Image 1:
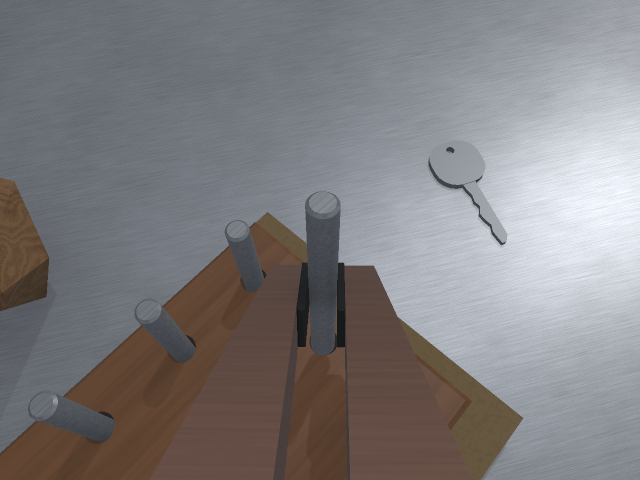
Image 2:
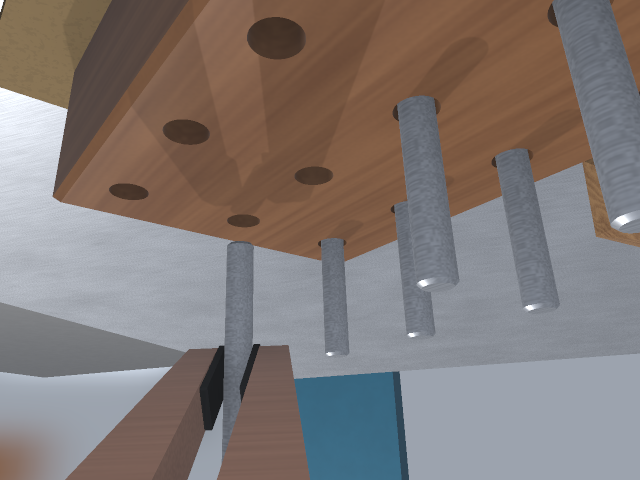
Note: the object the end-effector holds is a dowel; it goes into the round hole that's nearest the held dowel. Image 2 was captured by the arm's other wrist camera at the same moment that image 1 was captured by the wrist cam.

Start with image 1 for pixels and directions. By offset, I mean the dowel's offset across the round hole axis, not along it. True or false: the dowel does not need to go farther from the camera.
False
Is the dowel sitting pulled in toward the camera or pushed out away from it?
Pulled in toward the camera, 3.5 mm.
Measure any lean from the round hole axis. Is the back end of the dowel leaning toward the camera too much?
No
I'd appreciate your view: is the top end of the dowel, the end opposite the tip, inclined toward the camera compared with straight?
No
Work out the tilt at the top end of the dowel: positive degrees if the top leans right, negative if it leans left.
+2°
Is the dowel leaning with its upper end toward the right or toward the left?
Its upper end is leaning toward the right.
